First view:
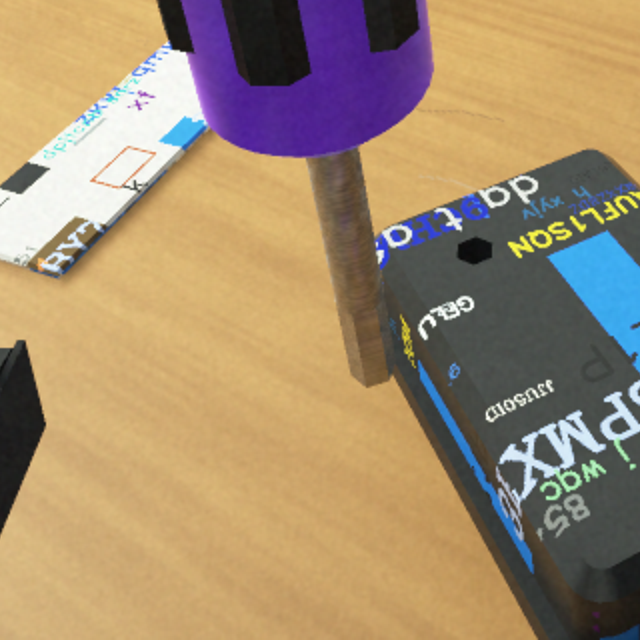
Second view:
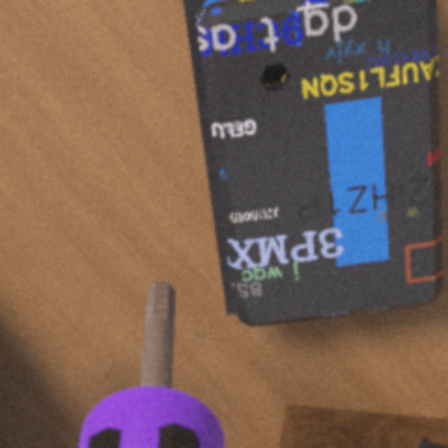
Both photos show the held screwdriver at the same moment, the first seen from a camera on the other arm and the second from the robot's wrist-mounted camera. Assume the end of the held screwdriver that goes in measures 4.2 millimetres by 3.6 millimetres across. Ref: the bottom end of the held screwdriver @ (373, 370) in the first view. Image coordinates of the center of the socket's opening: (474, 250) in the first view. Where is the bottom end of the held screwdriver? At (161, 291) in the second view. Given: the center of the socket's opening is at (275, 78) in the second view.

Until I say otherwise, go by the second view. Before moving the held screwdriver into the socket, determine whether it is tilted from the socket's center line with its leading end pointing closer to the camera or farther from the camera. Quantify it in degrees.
closer, 4°
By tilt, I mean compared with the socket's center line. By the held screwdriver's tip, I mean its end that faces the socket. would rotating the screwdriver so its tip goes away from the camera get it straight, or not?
yes
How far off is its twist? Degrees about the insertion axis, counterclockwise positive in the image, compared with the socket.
-9
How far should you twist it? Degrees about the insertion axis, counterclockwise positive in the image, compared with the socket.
+9
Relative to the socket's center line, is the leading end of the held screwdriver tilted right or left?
right
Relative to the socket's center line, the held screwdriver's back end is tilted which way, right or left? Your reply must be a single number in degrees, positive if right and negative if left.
-2
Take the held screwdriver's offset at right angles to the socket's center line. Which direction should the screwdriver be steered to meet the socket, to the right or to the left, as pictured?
It should be steered to the right.
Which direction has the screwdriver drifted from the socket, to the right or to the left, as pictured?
It has drifted to the left.
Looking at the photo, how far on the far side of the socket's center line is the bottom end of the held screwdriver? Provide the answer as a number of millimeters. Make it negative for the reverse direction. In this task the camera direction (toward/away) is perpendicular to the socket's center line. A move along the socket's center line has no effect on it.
25.2
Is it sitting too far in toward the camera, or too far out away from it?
Too far out away from it
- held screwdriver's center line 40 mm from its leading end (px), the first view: (305, 12)
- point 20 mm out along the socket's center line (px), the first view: (461, 116)
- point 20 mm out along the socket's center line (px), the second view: (290, 118)
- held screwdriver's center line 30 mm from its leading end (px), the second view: (154, 420)
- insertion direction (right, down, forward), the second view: [0.03, -0.46, 0.89]
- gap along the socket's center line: 16.3 mm
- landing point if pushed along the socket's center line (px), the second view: (162, 245)
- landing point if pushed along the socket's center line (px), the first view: (393, 489)
